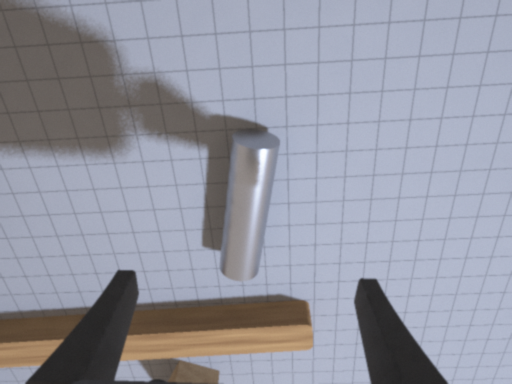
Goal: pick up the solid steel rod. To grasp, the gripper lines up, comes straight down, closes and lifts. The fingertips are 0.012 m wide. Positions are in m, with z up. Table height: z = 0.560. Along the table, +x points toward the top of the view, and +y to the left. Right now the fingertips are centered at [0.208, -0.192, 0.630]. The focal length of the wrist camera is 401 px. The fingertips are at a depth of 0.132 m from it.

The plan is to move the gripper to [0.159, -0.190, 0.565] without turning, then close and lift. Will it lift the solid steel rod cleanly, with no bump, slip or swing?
Yes.
